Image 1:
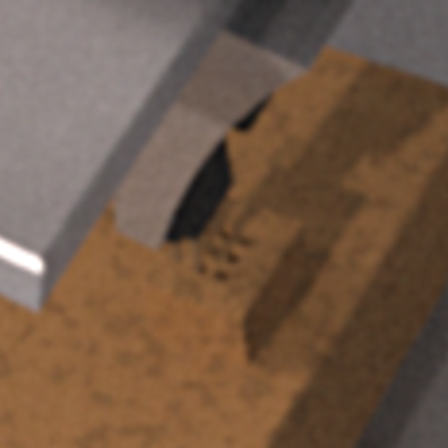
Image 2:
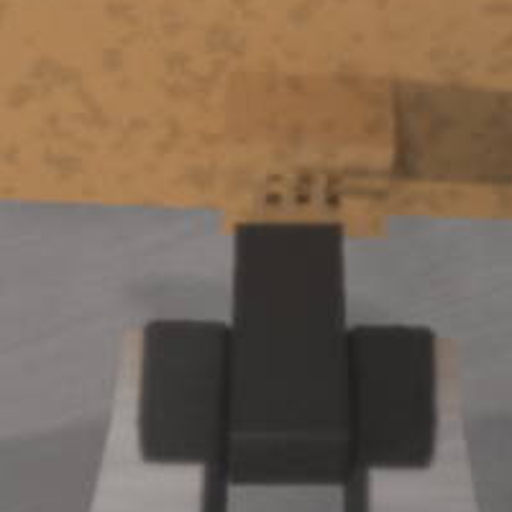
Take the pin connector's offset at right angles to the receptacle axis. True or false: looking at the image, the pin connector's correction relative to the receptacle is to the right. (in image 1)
True
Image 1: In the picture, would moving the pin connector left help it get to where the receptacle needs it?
No
